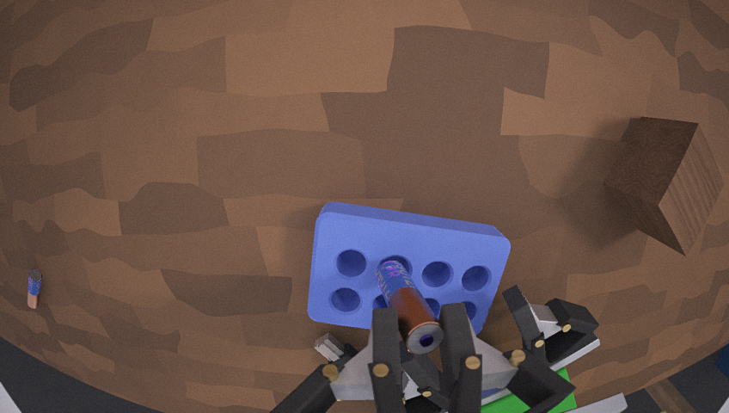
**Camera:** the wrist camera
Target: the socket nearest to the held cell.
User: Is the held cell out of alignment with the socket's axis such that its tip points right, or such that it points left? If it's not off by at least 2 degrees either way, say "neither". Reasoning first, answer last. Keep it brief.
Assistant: Tip at (390, 273)
50 mm back along its center line: (425, 339)
If it were straight, that would be at (398, 343)
The difference has a component of 27.8 px right
At about 2.99 px/mm, that's 27.8 / 2.99 = 9.3 mm
Its back end leans asin(9.3 / 50) = 11° that way, so its tip points left
So: left

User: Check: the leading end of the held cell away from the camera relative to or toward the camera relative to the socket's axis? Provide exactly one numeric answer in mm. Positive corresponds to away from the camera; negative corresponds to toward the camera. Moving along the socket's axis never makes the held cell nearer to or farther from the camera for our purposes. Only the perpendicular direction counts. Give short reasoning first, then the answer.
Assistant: Tip at (390, 273), socket at (394, 270)
Gap along the axis ≈ 4.5 mm
Pushed straight in, it lands at (389, 269)
Its miss has a component of 2.1 px toward the camera
Scale that way ≈ 1.83 px/mm
Offset = 2.1 / 1.83 = 1.1 mm
So: -1.1
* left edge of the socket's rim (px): (379, 273)
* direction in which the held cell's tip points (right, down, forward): [-0.17, -0.26, 0.95]
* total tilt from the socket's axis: 11 degrees
